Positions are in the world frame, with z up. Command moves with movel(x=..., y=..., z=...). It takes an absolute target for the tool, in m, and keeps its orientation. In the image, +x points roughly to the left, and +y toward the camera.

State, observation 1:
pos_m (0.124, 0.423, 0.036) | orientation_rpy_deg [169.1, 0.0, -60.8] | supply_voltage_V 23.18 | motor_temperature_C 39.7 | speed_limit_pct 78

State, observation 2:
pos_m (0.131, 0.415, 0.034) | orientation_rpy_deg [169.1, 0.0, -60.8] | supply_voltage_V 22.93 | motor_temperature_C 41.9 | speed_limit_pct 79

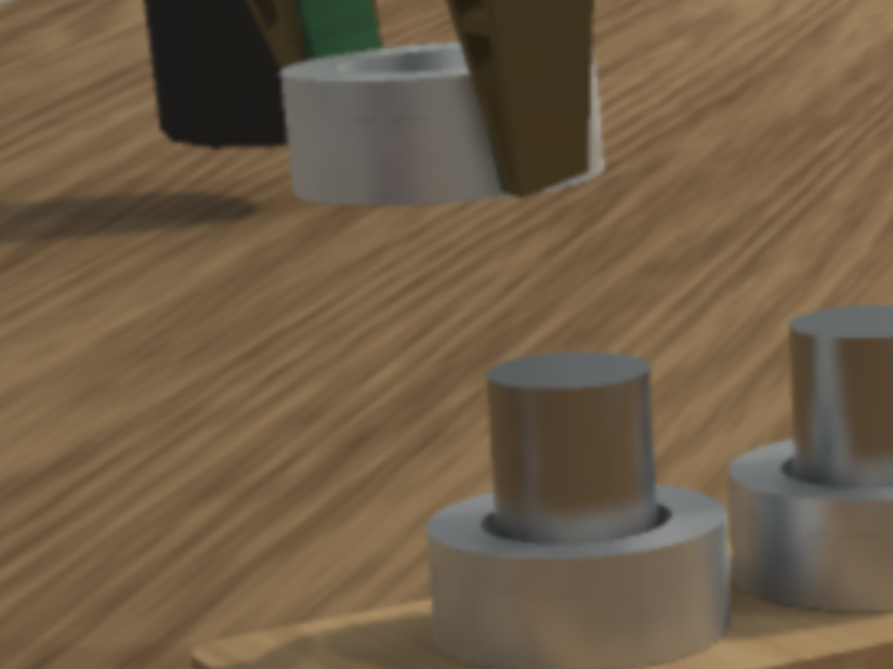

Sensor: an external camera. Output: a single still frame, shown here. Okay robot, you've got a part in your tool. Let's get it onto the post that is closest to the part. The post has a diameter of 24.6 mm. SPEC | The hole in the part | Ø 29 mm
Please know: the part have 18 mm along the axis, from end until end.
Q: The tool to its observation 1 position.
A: movel(x=0.124, y=0.423, z=0.036)
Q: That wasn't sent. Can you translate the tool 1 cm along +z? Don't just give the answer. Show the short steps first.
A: Now at (0.131, 0.415, 0.034)
Move by (0.000, 0.000, 0.010)
x: 0.131 + 0.000 = 0.131
y: 0.415 + 0.000 = 0.415
z: 0.034 + 0.010 = 0.044
Answer: movel(x=0.131, y=0.415, z=0.044)
